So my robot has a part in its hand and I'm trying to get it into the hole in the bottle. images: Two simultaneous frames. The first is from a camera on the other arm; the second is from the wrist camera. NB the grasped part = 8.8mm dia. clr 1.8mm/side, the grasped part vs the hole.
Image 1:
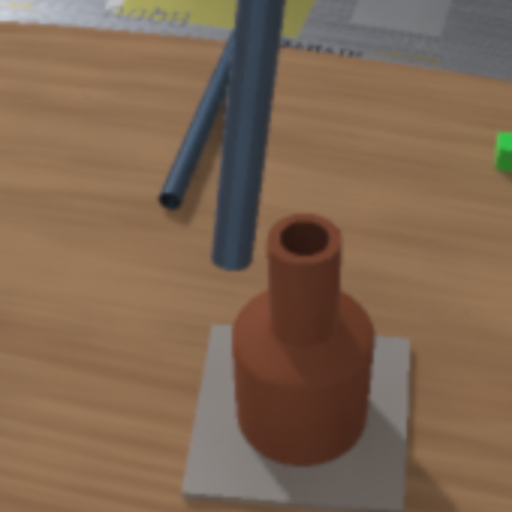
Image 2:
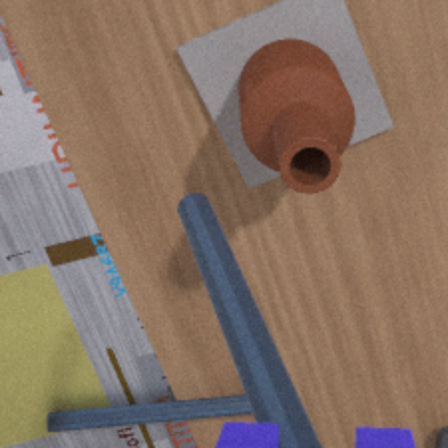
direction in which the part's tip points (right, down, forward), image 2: [-0.34, -0.44, 0.83]
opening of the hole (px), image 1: [304, 238]
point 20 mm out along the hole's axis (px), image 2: [318, 196]
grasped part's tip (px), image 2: [194, 207]
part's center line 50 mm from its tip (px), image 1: [256, 40]
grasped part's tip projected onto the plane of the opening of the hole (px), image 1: [236, 330]
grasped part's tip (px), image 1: [231, 258]
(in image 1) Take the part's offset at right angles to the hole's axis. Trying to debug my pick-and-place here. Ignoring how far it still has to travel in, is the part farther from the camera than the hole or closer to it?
Closer
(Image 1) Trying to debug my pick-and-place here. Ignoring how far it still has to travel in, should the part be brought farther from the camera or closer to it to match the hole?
Farther
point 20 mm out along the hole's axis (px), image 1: [305, 177]
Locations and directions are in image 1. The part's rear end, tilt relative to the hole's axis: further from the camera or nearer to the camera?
further
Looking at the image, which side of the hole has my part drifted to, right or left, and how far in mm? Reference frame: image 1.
Left, 17 mm
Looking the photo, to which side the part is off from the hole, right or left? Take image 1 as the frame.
Left
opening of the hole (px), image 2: [310, 166]
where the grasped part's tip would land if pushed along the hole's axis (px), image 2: [196, 171]
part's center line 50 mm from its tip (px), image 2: [239, 317]
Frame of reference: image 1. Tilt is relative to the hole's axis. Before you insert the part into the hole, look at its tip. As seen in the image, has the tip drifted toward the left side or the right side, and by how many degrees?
The left side, 7.5 degrees
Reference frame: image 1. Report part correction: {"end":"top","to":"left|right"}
{"end":"top","to":"left"}
